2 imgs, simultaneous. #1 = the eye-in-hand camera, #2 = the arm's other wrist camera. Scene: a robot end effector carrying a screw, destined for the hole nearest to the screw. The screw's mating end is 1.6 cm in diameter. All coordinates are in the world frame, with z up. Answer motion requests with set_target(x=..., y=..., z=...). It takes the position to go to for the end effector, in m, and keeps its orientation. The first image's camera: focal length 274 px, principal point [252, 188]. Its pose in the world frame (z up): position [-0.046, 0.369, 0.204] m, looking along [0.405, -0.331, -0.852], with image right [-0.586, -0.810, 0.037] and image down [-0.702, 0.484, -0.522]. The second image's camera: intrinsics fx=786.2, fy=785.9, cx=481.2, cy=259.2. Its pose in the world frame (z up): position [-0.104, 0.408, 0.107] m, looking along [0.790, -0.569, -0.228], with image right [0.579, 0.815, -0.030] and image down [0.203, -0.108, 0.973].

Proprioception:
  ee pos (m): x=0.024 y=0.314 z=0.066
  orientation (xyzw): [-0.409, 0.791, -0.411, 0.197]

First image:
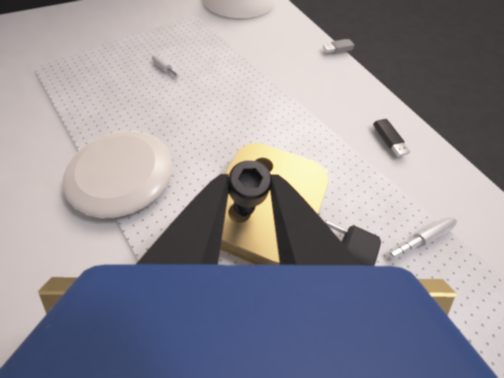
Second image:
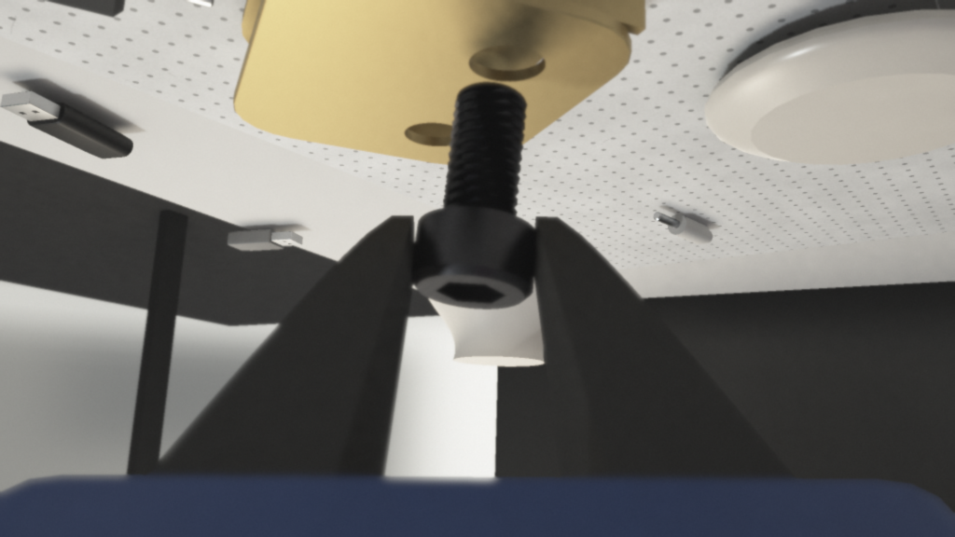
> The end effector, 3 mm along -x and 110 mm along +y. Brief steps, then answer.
Now at x=0.024 y=0.314 z=0.066
Move by x=-0.003 y=0.110 z=0.000
x: 0.024 - 0.003 = 0.021
y: 0.314 + 0.110 = 0.424
z: 0.066 + 0.000 = 0.066
Answer: set_target(x=0.021, y=0.424, z=0.066)

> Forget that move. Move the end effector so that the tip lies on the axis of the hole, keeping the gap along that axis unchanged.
set_target(x=0.026, y=0.317, z=0.066)
